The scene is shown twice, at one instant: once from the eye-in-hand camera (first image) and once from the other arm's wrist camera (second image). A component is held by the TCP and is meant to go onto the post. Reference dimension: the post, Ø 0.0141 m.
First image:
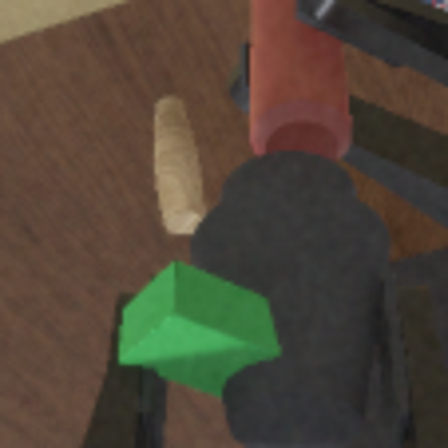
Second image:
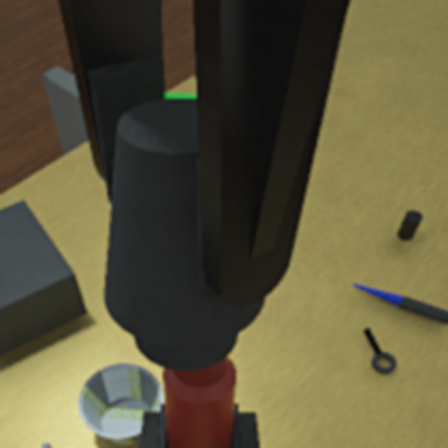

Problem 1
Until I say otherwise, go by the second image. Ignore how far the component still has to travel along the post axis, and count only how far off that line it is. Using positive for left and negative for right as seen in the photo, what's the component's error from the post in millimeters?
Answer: +2 mm

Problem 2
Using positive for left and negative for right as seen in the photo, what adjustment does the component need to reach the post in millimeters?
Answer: -2 mm

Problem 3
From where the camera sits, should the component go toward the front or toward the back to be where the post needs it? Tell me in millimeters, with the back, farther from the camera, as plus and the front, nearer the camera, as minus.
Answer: -1 mm
